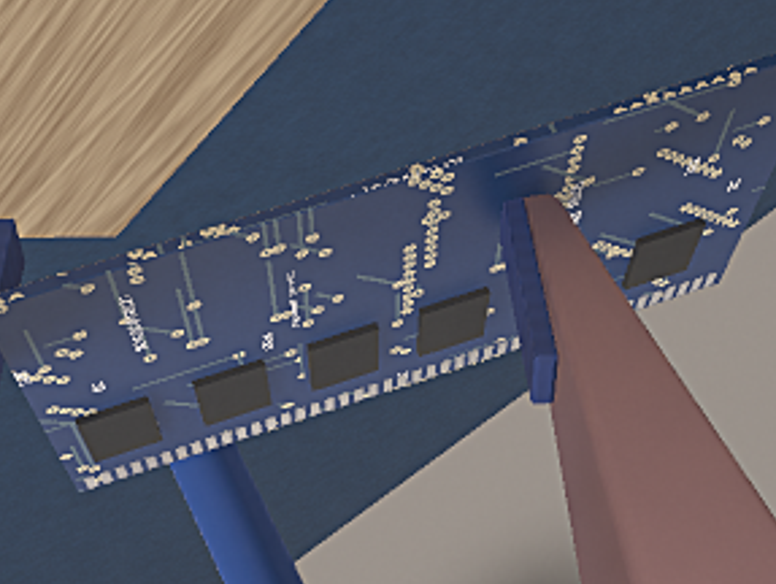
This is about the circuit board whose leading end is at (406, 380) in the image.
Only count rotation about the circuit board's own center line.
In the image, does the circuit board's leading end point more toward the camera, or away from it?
away

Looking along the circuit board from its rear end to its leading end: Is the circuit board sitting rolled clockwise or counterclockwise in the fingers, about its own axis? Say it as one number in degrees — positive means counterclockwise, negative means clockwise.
17

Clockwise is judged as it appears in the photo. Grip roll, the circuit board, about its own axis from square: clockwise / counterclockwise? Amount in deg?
counterclockwise, 17°
